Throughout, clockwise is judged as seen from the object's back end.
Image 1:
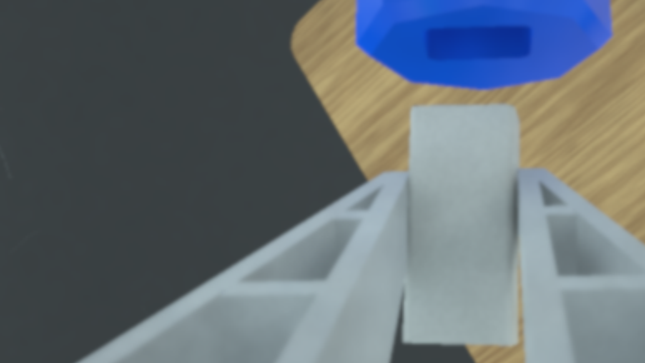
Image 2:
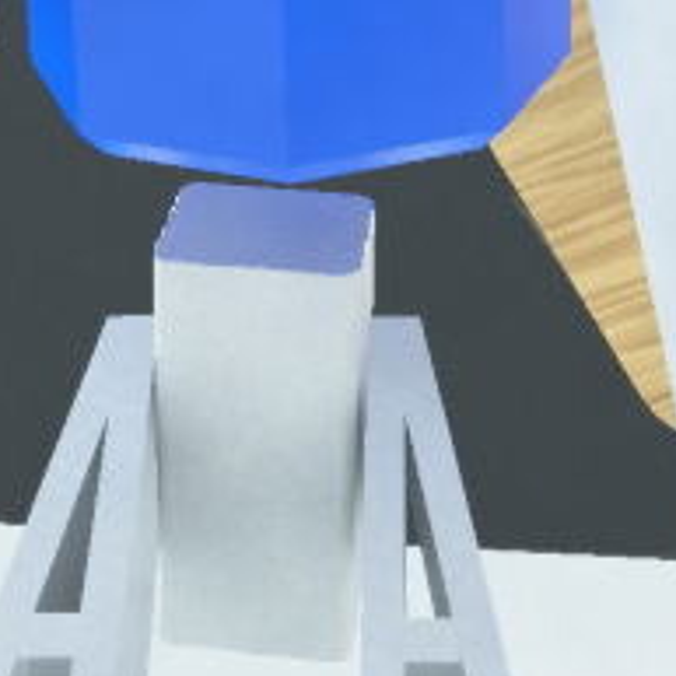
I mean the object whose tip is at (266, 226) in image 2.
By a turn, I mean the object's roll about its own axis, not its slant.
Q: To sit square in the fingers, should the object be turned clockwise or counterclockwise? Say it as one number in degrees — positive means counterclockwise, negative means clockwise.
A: -5.0
